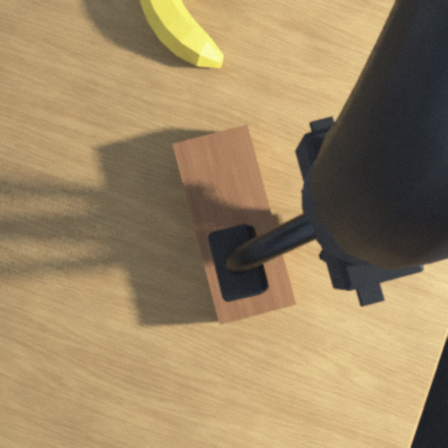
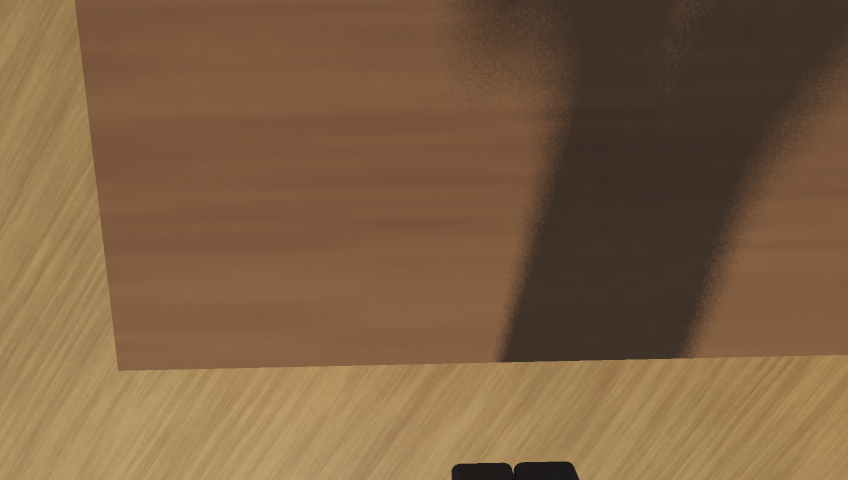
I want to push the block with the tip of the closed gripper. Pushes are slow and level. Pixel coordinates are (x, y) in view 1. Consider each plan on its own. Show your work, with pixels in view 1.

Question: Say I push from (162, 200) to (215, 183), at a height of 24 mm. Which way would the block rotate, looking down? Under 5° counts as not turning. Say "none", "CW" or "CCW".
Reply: Center of mass: (233, 224)
Looking along the push, its line passes 33 mm left of the center of mass.
Pushing on the left turns it clockwise.
Answer: CW

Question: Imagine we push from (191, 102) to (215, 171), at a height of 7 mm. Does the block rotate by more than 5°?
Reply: Center of mass: (233, 224)
The line of the push goes through the center of mass.
That leaves almost no lever to turn it.
Answer: No.
